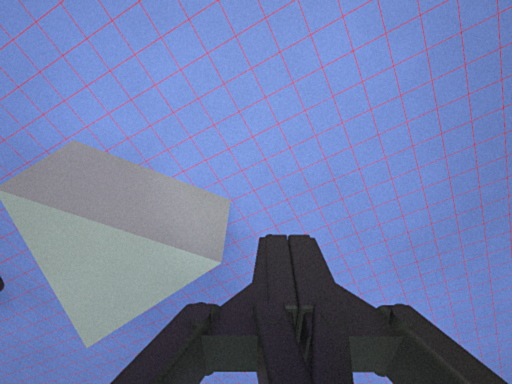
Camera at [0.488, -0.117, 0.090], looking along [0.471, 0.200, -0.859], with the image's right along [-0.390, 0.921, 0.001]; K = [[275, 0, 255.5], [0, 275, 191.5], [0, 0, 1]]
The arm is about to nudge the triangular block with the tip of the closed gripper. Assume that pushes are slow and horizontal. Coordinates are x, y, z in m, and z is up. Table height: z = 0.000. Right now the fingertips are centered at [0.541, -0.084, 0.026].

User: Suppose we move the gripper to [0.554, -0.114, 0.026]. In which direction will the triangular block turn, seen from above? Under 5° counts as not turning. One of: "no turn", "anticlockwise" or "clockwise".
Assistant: anticlockwise

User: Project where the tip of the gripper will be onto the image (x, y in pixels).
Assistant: [181, 257]
